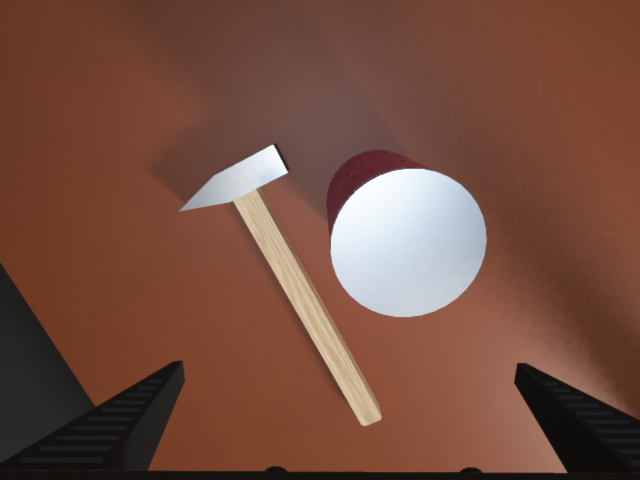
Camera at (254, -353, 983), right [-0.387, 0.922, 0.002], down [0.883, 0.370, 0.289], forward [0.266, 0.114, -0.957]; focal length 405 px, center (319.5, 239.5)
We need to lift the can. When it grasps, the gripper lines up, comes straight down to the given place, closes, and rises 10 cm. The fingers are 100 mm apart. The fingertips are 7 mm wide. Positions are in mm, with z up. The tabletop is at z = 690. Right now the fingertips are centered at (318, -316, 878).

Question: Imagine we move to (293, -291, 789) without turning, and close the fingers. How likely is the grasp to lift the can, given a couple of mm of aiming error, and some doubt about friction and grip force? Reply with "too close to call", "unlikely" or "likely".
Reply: likely
